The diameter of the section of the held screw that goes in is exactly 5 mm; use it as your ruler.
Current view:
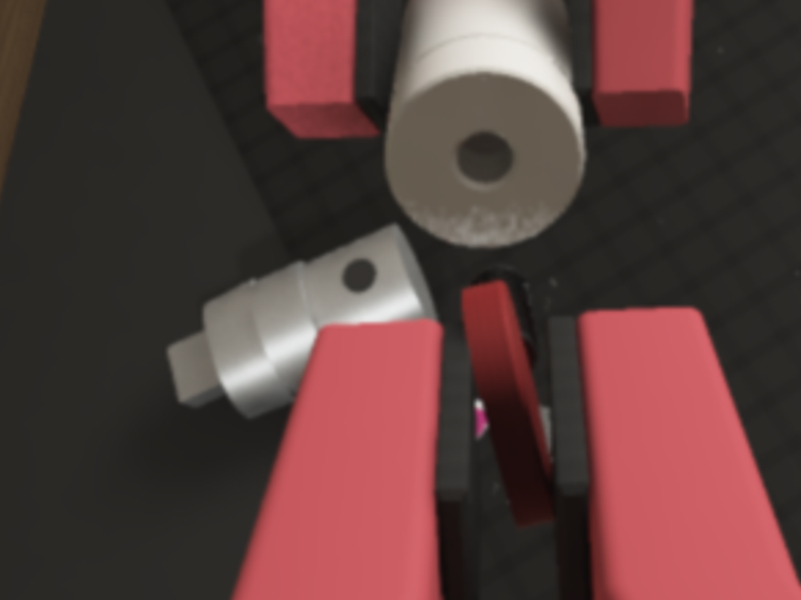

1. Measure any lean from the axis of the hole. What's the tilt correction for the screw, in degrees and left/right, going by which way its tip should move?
3° right
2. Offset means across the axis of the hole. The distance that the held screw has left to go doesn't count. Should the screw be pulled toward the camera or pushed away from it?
pushed
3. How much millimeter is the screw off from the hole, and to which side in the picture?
1.1 mm to the right
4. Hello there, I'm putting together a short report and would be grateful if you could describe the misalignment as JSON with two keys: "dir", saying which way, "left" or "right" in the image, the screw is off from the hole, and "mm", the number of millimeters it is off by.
{"dir": "right", "mm": 1.1}
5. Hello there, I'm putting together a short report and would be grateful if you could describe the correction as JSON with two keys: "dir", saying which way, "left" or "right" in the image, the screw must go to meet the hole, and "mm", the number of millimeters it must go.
{"dir": "left", "mm": 1.1}
